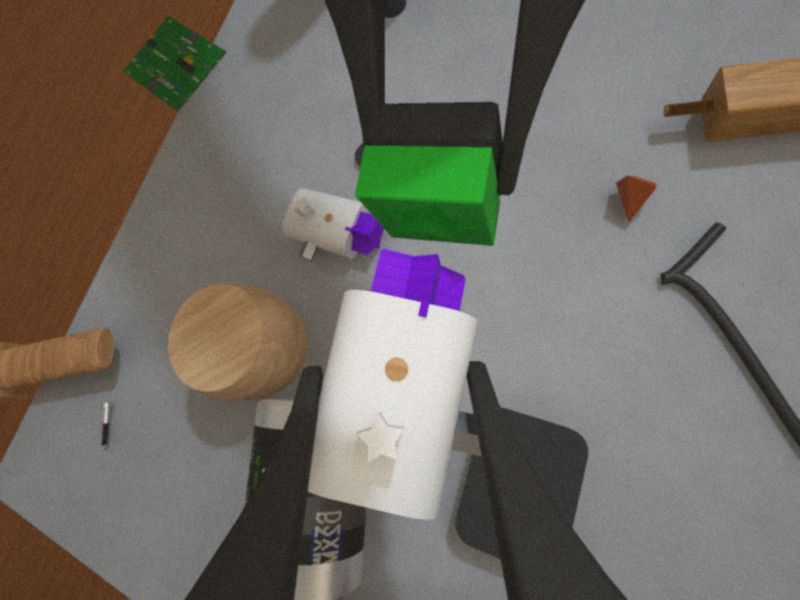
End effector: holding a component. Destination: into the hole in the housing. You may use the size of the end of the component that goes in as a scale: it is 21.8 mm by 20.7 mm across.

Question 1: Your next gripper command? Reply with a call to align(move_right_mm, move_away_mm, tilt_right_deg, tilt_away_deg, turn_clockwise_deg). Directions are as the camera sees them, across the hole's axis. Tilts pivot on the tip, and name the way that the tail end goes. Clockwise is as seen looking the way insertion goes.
align(0.5, -2.9, 2, 4, -17)
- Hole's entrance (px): (429,223)
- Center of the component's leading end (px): (419,265)
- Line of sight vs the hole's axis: 70.4°
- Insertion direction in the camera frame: [0.18, -0.97, 0.17]
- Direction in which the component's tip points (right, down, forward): [0.22, -0.95, 0.24]
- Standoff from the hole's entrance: 9.7 mm
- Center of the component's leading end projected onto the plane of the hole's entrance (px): (426,227)
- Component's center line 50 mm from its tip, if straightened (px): (380,483)
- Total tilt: 4.8°
